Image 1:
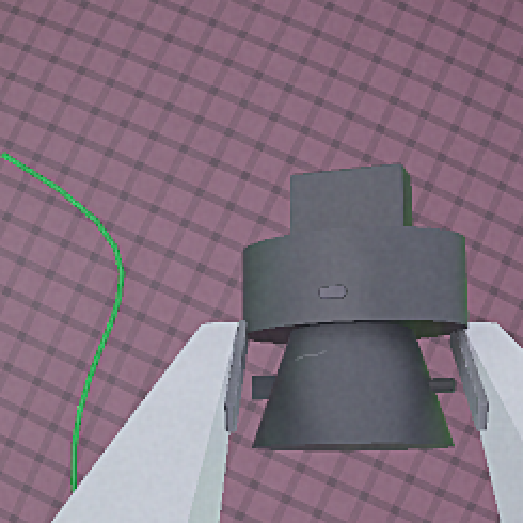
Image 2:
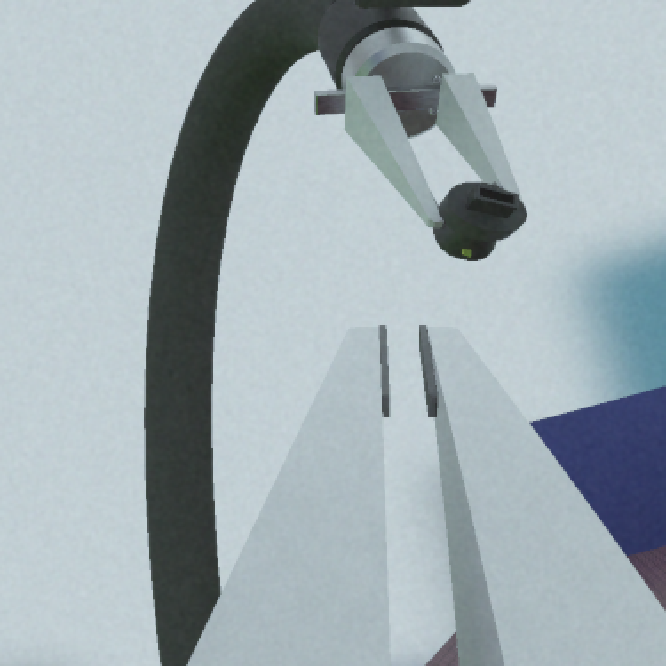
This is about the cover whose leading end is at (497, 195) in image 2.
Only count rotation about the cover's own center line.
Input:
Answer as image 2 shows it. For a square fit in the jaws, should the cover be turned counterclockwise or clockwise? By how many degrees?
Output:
18.4° counterclockwise
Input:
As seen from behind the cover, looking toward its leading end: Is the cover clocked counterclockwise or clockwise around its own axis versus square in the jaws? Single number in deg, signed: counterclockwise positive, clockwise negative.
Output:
18.4
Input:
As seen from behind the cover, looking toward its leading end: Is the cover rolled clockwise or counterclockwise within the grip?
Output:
counterclockwise
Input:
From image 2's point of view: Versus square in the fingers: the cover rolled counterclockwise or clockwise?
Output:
clockwise
